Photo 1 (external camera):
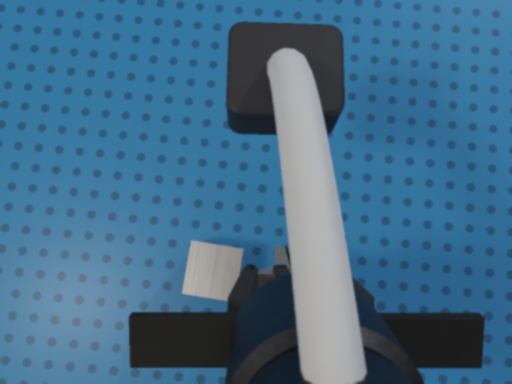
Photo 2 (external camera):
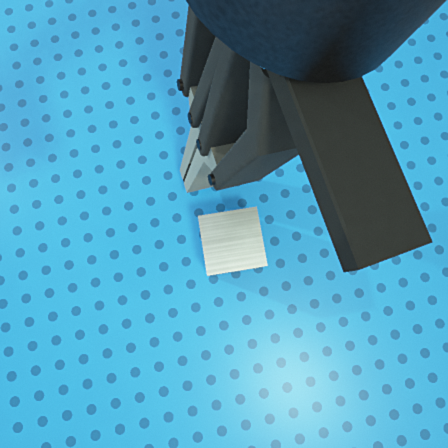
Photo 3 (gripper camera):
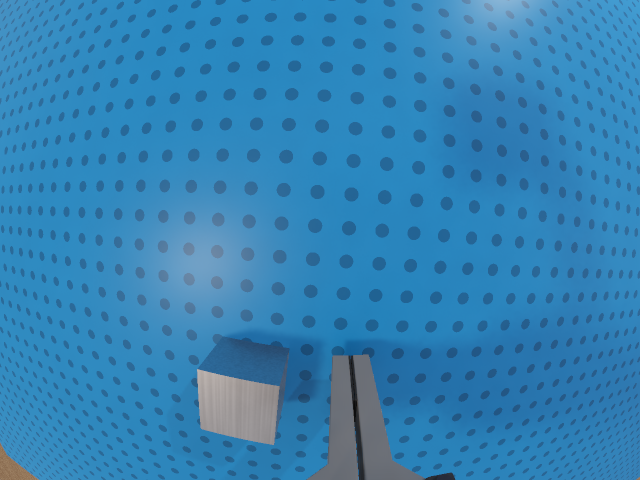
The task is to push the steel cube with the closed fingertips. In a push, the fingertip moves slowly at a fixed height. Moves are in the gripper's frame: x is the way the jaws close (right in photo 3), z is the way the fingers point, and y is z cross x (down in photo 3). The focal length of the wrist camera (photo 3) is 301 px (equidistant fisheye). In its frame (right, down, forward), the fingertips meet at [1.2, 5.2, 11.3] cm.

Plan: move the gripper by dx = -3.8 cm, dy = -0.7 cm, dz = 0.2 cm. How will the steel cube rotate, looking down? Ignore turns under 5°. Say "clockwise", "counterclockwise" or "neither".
counterclockwise

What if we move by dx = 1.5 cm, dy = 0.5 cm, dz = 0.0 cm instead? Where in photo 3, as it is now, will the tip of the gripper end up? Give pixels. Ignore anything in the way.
[385, 376]

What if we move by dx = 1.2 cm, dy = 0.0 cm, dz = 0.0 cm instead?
[378, 368]
